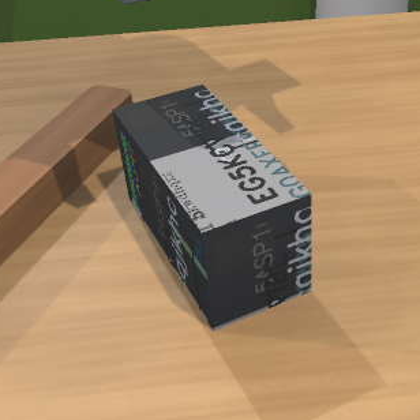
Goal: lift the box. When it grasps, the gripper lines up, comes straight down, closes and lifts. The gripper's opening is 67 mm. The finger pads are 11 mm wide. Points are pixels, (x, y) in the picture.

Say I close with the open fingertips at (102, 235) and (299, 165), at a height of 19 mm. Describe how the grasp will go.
It's held firmly, and lifts cleanly.
